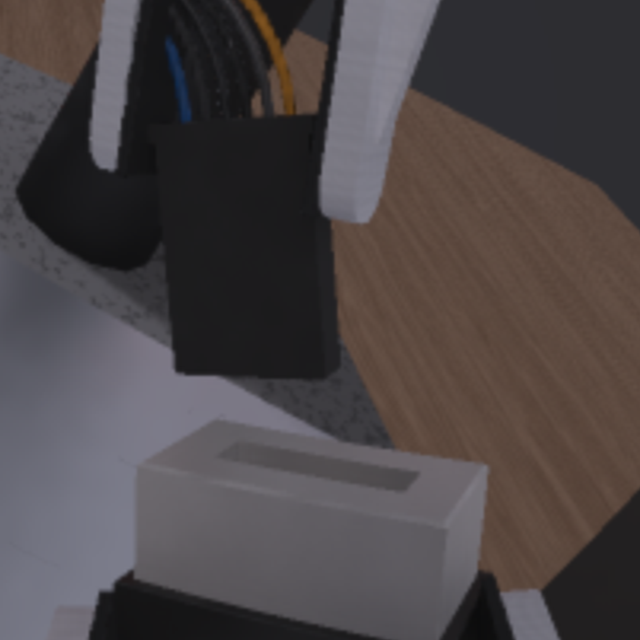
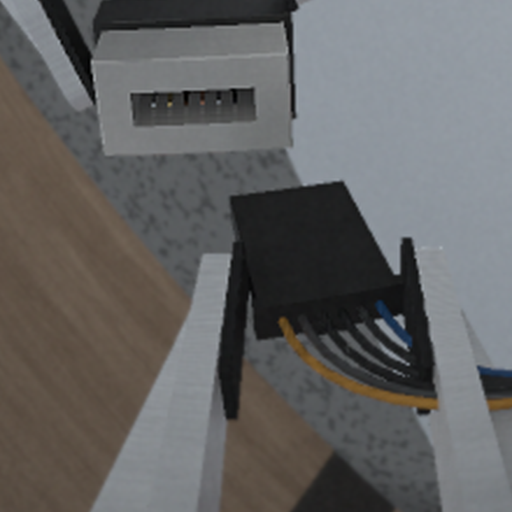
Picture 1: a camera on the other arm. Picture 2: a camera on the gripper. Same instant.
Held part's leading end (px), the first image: [257, 372]
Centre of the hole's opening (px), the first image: [317, 465]
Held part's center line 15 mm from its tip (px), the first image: [246, 239]
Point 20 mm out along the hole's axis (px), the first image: [330, 258]
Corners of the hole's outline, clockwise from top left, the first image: [213, 456], [239, 440], [421, 472], [404, 492]
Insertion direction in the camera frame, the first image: [-0.06, 1.00, 0.03]
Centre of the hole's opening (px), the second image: [193, 107]
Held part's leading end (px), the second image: [287, 201]
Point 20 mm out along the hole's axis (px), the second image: [188, 179]
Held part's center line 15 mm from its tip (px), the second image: [308, 255]
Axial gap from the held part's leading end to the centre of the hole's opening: 3.5 mm
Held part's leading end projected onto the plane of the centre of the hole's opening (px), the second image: [285, 189]
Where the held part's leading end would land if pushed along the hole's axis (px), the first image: [255, 402]
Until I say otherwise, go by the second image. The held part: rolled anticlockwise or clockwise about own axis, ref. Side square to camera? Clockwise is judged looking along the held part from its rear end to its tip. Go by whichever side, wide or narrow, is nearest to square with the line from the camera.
Clockwise
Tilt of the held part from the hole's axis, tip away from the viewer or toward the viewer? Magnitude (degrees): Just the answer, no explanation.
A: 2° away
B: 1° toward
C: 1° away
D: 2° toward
A
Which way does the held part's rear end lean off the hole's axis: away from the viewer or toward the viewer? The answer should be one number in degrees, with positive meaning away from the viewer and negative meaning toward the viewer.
-2
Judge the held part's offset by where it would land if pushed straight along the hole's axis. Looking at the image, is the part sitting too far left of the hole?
No
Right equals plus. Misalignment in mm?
13.6 mm
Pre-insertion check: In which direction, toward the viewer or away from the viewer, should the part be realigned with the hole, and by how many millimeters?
Toward the viewer, 15.3 mm
